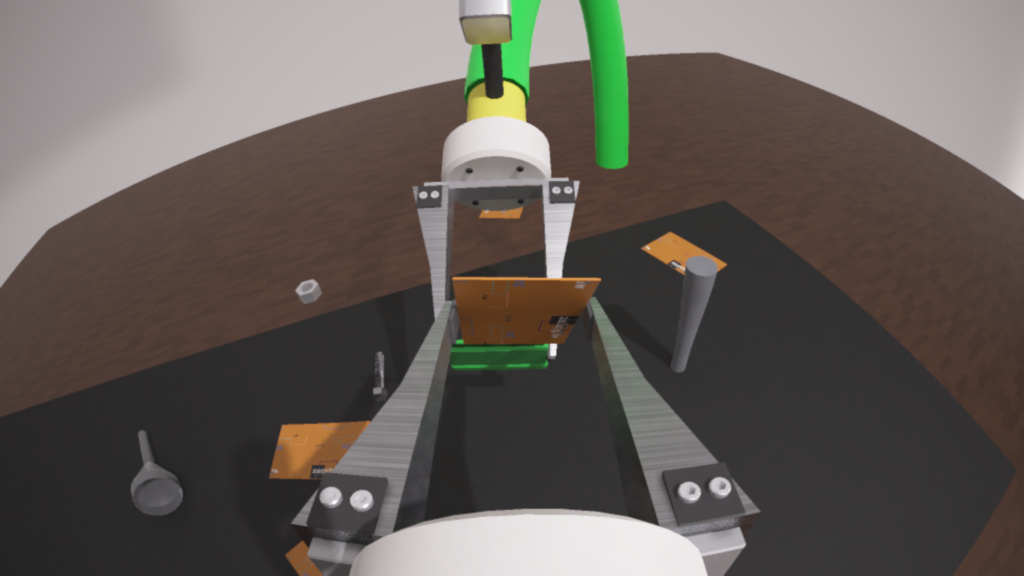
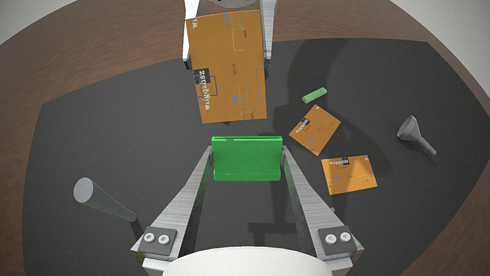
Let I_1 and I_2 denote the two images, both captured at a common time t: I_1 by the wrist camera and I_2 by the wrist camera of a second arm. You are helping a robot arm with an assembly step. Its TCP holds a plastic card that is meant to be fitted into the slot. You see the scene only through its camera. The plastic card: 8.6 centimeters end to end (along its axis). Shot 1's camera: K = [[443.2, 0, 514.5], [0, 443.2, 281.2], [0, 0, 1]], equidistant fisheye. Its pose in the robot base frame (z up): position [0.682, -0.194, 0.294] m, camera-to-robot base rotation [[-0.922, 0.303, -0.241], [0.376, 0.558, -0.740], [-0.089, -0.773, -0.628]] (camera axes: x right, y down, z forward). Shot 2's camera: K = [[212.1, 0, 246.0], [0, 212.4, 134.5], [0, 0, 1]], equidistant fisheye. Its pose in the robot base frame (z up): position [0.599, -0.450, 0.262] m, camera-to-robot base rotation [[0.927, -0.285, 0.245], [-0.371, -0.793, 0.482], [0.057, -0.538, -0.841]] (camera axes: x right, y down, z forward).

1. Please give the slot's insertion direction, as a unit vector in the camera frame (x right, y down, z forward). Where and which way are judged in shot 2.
[0.00, 0.86, 0.50]

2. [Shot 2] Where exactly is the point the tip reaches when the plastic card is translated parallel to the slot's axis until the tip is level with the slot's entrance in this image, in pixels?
(234, 136)

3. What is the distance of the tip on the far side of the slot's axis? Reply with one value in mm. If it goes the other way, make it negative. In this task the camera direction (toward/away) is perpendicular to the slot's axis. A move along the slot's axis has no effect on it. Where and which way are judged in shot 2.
3.9

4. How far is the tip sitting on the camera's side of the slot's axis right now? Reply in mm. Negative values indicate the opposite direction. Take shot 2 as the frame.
-3.9

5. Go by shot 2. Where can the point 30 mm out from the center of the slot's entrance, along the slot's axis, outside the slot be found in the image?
(246, 105)

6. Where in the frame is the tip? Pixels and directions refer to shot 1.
(513, 343)

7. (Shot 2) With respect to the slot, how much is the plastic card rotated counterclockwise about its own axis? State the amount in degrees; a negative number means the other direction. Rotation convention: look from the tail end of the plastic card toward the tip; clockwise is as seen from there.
0

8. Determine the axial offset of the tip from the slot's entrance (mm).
14.7

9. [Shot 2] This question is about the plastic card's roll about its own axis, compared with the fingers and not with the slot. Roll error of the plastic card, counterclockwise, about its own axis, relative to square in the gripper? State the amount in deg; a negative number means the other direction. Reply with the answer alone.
0

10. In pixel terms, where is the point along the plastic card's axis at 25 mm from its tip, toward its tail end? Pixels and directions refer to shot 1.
(516, 329)

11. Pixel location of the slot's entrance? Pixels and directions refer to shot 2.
(247, 138)

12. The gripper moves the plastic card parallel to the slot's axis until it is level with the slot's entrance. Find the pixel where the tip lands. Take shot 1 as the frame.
(514, 350)

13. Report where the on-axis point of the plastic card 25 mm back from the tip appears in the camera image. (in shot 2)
(230, 92)

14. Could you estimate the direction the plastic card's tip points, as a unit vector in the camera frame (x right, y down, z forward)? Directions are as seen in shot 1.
[-0.06, 0.40, 0.91]

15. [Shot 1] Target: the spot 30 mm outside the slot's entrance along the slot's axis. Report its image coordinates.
(492, 329)

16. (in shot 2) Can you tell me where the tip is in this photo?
(234, 120)

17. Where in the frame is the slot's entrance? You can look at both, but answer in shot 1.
(495, 344)

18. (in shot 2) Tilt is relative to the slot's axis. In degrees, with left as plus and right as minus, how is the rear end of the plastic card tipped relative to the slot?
+5°
